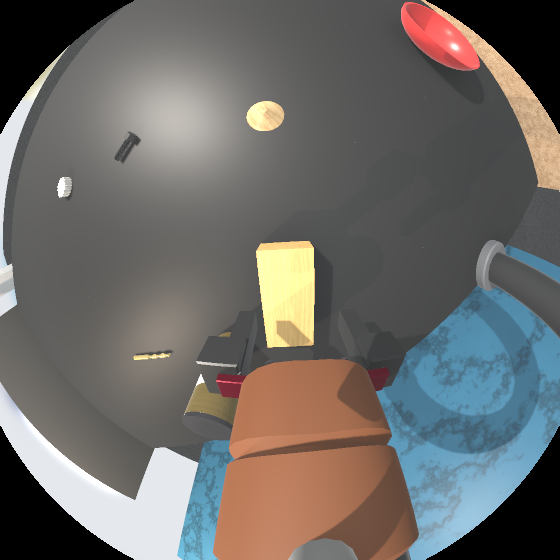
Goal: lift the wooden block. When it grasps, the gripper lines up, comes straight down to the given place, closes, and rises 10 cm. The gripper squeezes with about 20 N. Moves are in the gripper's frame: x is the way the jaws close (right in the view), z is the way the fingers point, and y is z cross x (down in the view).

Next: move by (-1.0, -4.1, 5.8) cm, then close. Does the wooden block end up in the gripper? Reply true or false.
true
